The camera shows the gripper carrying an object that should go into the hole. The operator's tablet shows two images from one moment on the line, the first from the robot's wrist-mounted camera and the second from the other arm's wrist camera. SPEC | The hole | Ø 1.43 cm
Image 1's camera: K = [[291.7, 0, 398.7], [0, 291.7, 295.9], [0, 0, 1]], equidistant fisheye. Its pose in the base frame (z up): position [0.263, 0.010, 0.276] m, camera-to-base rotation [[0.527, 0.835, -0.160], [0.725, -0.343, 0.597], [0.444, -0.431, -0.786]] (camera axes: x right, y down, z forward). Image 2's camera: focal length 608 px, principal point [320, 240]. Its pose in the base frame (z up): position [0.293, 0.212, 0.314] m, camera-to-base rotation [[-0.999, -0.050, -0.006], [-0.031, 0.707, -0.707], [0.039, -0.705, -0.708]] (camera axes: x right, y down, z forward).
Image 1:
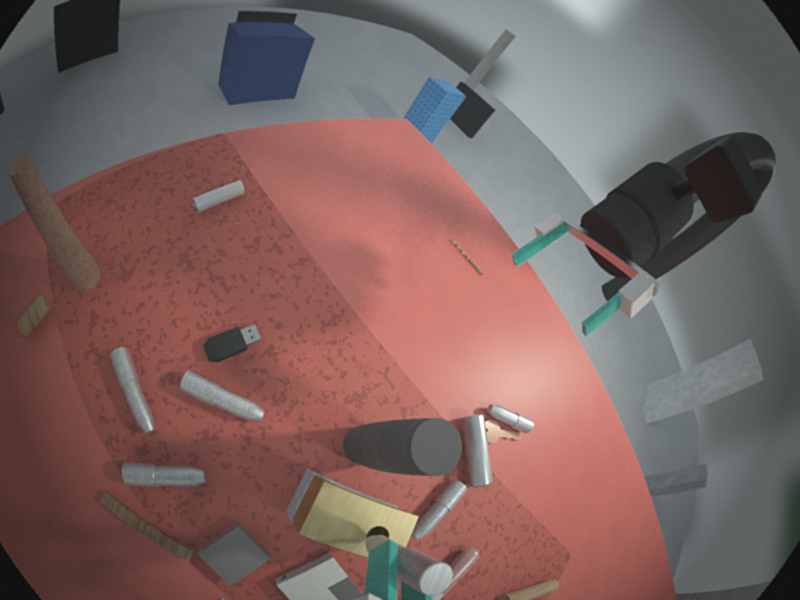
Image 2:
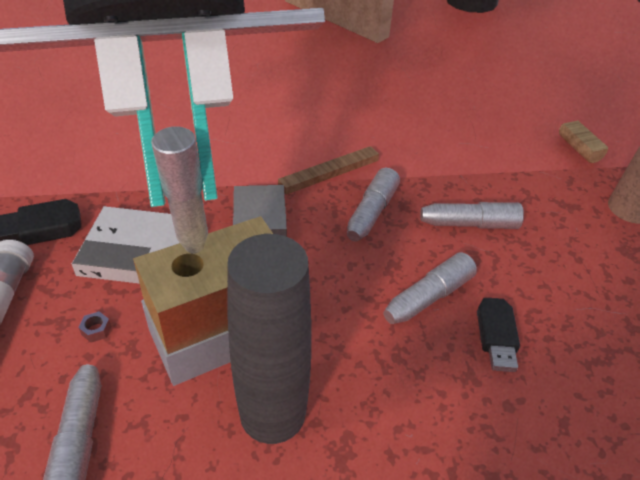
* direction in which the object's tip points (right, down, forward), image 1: [-0.48, 0.43, 0.76]
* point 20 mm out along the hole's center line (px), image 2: [182, 233]
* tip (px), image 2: [194, 246]

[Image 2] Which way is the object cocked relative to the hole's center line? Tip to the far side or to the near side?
far side
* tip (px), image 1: [372, 542]
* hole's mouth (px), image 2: [187, 265]
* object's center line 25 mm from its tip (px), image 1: [393, 555]
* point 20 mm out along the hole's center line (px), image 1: [393, 546]

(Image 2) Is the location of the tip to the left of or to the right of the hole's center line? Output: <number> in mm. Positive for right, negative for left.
4

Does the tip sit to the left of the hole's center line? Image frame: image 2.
no

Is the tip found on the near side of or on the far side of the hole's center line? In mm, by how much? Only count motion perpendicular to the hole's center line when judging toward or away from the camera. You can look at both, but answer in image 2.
4 mm to the far side

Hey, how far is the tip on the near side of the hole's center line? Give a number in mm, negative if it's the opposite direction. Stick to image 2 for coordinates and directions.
-4
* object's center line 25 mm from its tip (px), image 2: [186, 206]
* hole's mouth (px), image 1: [378, 536]
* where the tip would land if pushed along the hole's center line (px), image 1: [367, 538]
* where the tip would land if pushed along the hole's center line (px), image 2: [196, 256]
